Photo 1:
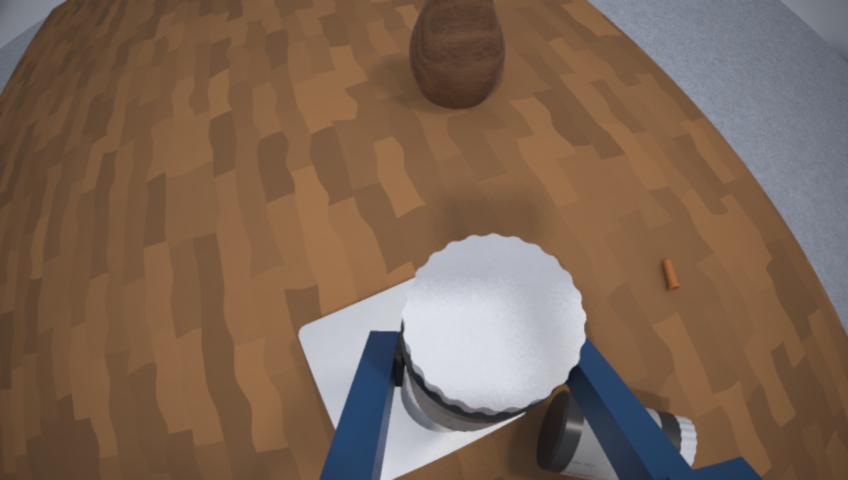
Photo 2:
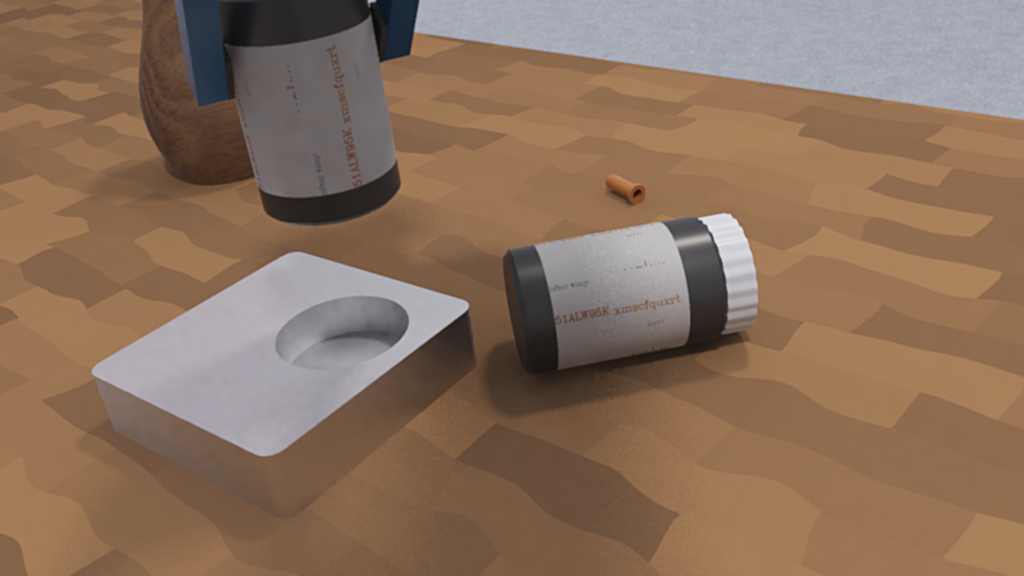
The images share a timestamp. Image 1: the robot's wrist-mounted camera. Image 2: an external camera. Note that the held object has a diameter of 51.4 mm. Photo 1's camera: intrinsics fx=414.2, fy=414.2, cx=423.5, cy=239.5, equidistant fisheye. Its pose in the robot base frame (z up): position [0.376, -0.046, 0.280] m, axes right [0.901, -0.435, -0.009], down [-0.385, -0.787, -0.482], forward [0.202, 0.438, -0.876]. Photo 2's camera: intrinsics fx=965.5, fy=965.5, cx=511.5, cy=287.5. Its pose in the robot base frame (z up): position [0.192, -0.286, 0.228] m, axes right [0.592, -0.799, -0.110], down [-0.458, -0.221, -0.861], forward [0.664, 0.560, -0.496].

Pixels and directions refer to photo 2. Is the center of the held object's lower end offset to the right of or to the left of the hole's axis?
Right
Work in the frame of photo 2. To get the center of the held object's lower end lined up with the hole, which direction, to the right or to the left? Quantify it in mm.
Left, 8.0 mm
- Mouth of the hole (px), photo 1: (445, 388)
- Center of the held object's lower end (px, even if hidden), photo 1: (466, 377)
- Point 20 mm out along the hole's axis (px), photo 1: (446, 383)
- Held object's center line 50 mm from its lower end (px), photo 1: (478, 354)
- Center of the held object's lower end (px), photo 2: (333, 197)
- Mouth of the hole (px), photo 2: (342, 330)
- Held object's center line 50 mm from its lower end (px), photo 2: (304, 66)
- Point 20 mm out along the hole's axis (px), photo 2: (332, 287)
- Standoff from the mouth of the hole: 57.9 mm
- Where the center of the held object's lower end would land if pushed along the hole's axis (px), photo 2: (362, 327)
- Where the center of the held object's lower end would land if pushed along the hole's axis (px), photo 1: (457, 393)
